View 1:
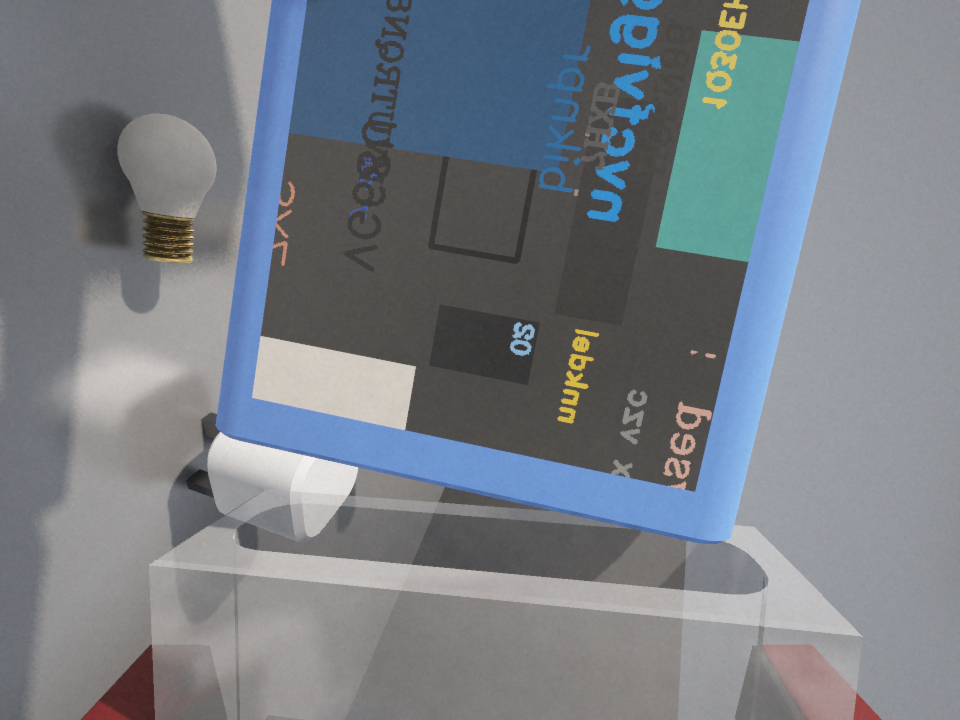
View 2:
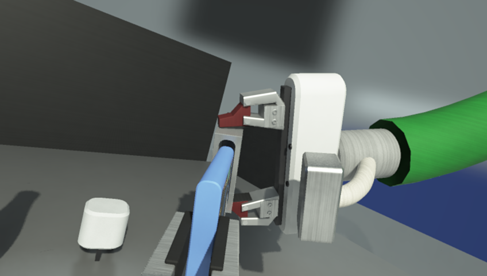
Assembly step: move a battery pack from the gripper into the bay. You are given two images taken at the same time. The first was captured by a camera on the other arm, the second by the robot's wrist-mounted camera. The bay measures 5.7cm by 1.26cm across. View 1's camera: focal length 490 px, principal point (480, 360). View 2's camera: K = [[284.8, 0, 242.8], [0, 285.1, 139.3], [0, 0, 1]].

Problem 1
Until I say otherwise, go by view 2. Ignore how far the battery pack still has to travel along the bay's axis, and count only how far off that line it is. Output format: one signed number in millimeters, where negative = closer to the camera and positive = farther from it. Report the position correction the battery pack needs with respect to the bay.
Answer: -2.9

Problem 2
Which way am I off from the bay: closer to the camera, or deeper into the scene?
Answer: Deeper into the scene.

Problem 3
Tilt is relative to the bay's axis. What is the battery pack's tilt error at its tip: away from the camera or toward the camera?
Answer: The tip is off by 8° away from the camera.

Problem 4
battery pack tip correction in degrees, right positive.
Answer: -2
